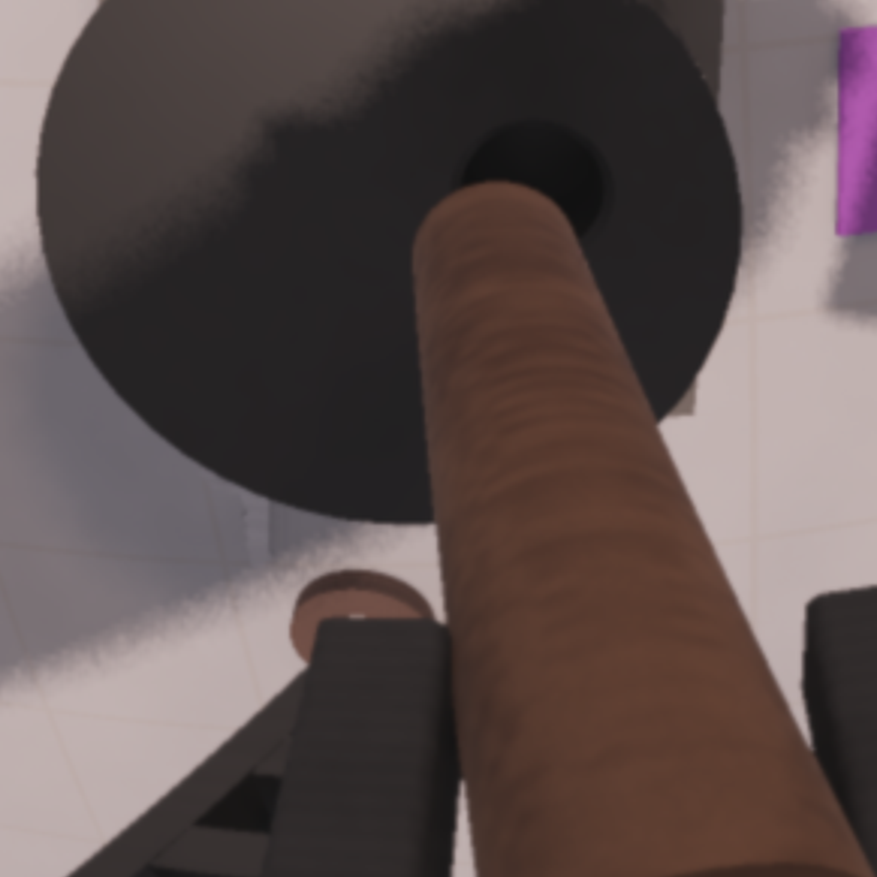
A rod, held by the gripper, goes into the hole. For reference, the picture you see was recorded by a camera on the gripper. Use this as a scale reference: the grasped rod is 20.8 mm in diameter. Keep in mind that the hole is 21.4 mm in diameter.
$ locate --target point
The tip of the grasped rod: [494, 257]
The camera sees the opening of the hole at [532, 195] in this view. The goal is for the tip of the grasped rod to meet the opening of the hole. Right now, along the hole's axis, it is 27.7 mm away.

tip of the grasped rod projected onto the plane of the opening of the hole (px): [497, 178]
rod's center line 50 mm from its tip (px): [546, 461]
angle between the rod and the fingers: 13.2°
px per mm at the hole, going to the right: 6.8
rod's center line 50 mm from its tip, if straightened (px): [486, 484]

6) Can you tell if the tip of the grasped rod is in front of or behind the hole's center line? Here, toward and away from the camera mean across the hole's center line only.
in front

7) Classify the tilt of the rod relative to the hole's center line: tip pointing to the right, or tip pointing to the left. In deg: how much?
left, 6.1°

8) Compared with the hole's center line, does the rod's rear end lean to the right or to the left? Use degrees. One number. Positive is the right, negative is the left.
6.1
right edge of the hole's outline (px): [604, 195]

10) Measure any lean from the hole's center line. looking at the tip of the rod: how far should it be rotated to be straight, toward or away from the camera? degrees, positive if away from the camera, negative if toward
-2.8°

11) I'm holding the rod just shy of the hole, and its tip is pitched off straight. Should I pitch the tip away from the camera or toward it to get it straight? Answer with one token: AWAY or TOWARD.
TOWARD
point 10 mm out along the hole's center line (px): [533, 221]
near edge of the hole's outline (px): [532, 128]
